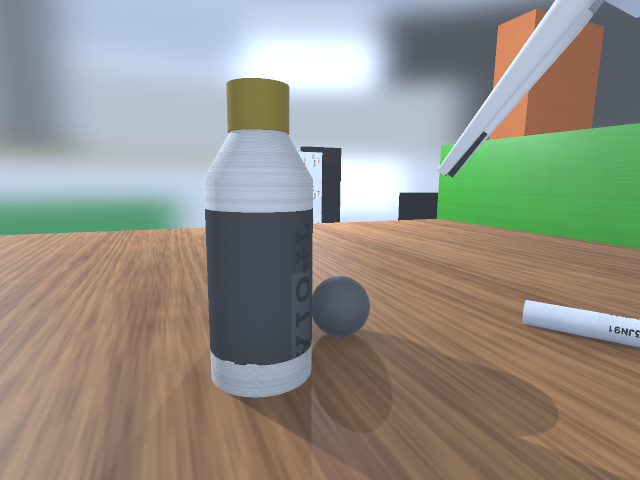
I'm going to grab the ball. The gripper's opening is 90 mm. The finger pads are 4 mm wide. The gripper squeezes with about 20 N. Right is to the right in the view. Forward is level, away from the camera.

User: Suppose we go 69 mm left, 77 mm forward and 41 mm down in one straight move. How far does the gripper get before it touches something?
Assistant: About 100 mm
